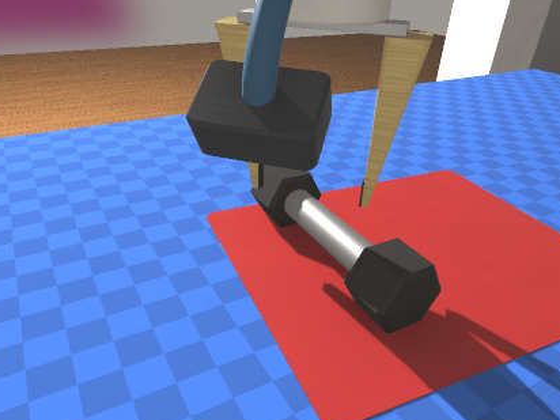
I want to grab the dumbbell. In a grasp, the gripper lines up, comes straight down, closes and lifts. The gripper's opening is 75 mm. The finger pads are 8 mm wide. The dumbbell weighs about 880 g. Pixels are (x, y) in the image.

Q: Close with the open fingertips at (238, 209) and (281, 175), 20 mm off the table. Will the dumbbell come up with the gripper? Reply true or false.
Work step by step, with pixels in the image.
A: Way in: clear.
The fingers overlap it by 25 mm from their tips.
They meet a corner or a slope.
That's too steep for friction to hold.
Answer: false
